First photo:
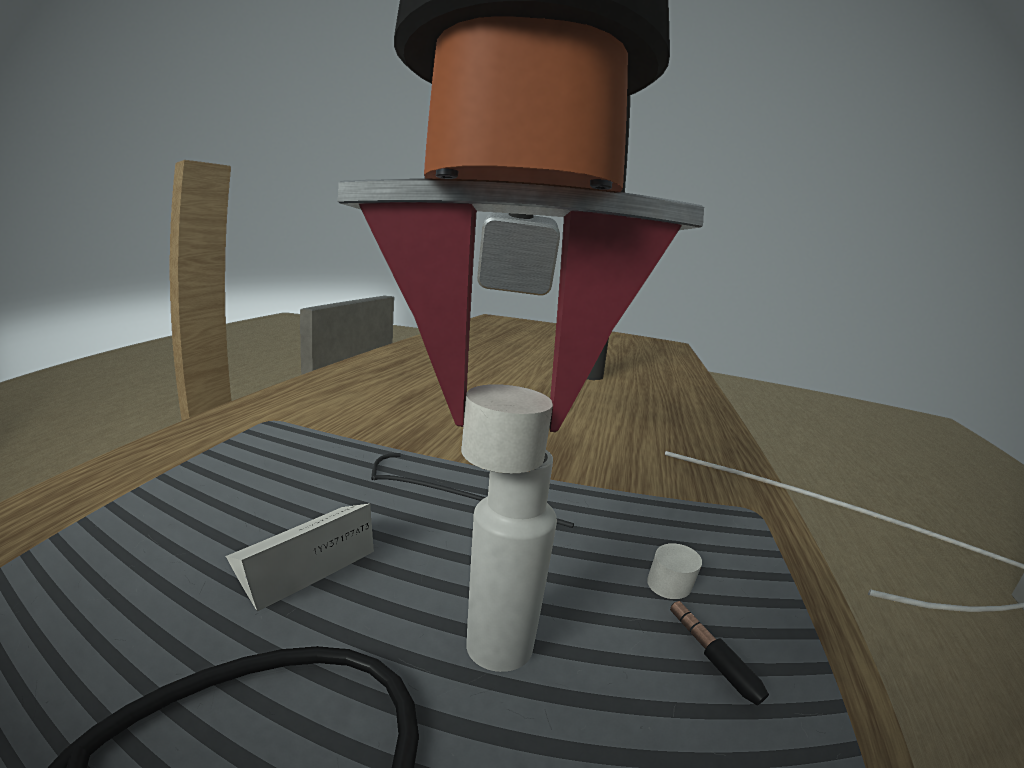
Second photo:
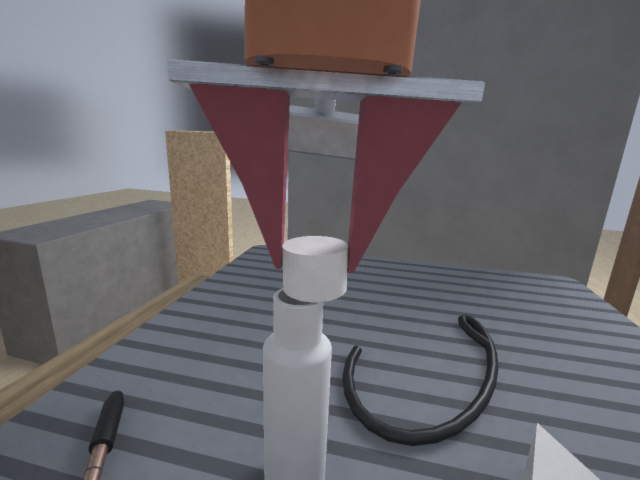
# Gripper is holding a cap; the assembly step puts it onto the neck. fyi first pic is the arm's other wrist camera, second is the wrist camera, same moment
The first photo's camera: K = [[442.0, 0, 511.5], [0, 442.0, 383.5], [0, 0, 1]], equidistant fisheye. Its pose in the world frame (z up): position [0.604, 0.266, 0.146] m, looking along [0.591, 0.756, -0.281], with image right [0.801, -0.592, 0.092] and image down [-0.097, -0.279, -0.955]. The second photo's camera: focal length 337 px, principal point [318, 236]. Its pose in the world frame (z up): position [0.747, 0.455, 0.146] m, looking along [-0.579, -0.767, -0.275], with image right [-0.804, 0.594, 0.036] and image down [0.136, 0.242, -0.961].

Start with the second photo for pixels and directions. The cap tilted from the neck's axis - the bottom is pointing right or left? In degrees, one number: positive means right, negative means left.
2
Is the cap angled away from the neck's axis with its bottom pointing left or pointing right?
Right
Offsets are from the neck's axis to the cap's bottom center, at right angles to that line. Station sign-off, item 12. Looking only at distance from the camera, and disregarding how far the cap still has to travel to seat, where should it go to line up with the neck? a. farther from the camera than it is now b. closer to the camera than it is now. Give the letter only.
b
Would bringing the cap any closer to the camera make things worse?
No
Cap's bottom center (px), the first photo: [502, 454]
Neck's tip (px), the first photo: [522, 454]
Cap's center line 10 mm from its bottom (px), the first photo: [506, 422]
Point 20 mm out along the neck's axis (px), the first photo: [529, 391]
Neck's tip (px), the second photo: [298, 295]
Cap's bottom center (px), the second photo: [314, 288]
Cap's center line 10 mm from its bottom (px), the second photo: [315, 263]
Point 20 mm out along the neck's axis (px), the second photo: [299, 244]
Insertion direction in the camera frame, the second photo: [-0.04, 0.96, 0.28]
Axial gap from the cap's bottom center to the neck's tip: 1.4 mm
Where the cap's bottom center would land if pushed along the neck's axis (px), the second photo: [314, 291]
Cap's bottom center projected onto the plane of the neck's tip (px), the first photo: [502, 458]
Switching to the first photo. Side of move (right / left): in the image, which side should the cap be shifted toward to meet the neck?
Right
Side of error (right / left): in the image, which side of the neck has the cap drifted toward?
Left
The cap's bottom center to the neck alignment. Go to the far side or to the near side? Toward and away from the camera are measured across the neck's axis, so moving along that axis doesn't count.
Far side
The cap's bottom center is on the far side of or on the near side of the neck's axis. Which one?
Near side
